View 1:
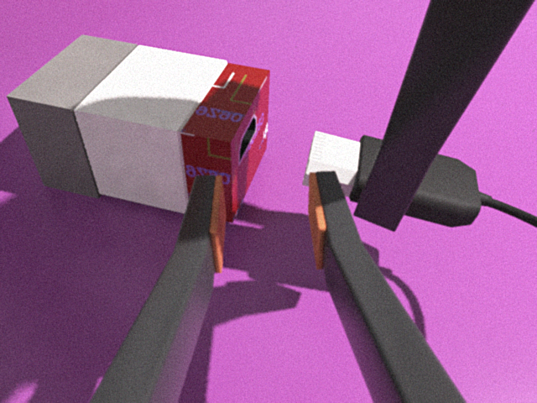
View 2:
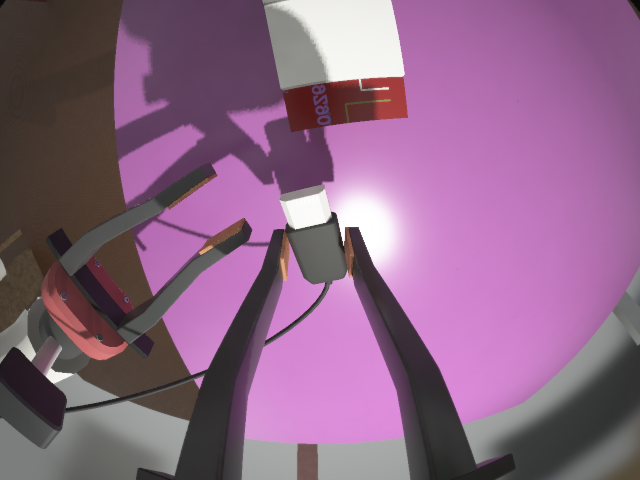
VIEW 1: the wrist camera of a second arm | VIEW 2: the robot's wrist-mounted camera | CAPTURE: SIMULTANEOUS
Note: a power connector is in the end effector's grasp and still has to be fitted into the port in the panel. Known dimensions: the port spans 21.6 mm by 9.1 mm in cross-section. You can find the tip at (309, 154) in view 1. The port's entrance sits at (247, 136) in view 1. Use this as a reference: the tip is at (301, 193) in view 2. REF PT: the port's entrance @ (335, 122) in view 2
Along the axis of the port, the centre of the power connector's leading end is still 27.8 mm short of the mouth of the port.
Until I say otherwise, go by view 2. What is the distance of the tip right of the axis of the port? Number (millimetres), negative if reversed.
-20.9
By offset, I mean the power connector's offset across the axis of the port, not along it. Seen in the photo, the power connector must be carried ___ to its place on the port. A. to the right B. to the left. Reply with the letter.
A
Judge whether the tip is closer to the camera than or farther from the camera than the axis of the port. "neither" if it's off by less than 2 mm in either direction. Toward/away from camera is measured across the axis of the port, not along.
closer
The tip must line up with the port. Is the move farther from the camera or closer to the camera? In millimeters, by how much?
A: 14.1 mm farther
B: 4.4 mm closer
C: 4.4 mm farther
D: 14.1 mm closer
A
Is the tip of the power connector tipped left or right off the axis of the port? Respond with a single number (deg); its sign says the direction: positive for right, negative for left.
-4
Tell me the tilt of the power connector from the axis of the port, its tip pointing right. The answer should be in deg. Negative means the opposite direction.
-4
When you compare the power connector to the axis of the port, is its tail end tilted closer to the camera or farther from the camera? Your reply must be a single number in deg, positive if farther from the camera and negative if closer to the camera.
+7
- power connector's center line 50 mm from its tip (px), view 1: (455, 192)
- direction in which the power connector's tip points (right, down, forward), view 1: [-0.97, -0.25, 0.02]
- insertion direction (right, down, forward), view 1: [-0.96, -0.22, 0.16]
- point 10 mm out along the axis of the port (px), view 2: (338, 142)
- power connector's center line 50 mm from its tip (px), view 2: (325, 269)
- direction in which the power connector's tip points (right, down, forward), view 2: [-0.23, -0.75, -0.62]
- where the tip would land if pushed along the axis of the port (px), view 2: (289, 133)
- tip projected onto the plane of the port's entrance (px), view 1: (230, 138)
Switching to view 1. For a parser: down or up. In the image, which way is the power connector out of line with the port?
down
